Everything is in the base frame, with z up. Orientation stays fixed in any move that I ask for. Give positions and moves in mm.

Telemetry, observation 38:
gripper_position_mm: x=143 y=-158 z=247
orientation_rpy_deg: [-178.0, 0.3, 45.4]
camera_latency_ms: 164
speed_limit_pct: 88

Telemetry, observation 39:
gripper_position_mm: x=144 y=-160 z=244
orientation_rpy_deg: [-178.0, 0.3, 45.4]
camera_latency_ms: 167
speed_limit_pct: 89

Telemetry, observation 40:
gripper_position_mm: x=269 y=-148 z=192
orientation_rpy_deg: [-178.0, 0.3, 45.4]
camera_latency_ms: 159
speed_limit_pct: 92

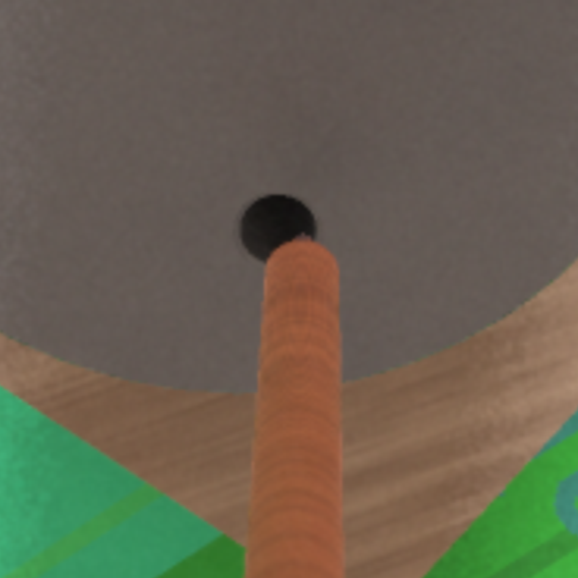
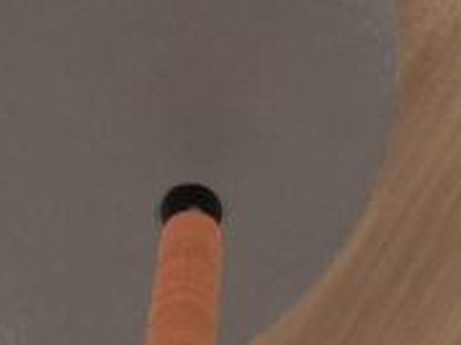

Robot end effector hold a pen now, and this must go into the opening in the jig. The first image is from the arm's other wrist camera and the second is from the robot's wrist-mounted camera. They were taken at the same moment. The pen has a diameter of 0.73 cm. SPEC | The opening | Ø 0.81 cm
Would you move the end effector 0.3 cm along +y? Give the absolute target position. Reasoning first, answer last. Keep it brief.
Now at x=269 y=-148 z=192
Move by x=0 y=3 z=0
x: 269 + 0 = 269
y: -148 + 3 = -145
z: 192 + 0 = 192
=> x=269 y=-145 z=192
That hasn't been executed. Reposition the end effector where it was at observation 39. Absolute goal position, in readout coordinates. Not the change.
x=144 y=-160 z=244
